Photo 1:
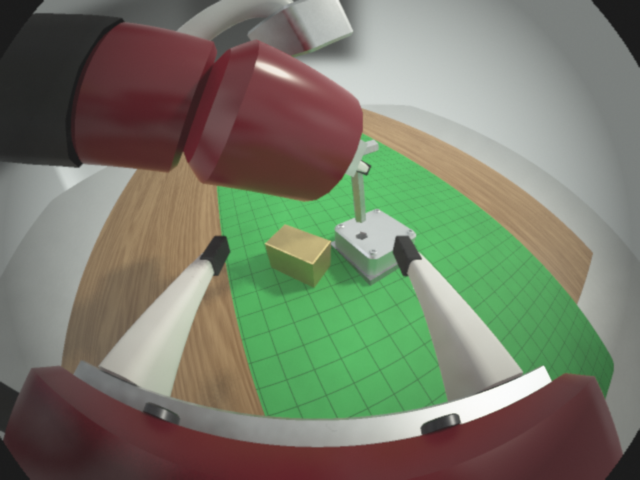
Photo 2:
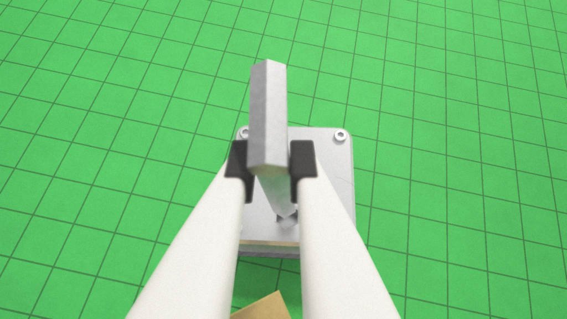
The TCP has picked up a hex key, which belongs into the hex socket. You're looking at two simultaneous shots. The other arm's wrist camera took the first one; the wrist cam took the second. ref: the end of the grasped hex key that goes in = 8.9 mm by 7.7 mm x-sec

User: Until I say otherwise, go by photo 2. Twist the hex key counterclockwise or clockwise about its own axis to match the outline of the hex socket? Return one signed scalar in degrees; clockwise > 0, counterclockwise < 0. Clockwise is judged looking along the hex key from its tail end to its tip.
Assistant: 3

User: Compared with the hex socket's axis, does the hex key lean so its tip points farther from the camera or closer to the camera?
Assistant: farther

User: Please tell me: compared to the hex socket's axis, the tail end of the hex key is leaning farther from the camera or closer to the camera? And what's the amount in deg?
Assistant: closer, 5°

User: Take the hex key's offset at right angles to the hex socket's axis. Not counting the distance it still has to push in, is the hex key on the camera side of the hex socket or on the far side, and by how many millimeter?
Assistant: On the camera side, 0.7 mm.

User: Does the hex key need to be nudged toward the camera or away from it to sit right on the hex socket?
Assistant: Away from it

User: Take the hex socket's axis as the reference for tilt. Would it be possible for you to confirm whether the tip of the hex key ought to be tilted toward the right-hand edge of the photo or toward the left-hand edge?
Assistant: It ought to be tilted toward the left-hand edge.

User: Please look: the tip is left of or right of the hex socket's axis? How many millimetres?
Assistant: left, 0.7 mm

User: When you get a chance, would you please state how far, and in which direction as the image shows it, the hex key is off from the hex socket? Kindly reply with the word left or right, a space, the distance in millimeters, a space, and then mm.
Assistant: left 0.7 mm
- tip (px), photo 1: (360, 220)
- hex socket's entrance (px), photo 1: (361, 235)
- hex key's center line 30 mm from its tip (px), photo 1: (357, 184)
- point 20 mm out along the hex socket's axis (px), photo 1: (362, 214)
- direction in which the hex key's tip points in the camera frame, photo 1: [0.17, 0.75, 0.64]
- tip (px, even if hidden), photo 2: (284, 206)
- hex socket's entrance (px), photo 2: (287, 215)
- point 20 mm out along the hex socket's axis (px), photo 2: (286, 199)
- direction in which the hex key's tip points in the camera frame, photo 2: [0.06, 0.34, 0.94]
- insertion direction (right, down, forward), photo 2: [0.03, 0.42, 0.91]
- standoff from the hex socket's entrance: 14.5 mm
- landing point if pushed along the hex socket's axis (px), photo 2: (285, 217)
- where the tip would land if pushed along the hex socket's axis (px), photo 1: (359, 235)

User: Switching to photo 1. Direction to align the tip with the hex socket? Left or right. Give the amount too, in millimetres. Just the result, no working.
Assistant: right, 1.0 mm

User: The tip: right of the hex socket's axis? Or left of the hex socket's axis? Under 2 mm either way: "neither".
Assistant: neither
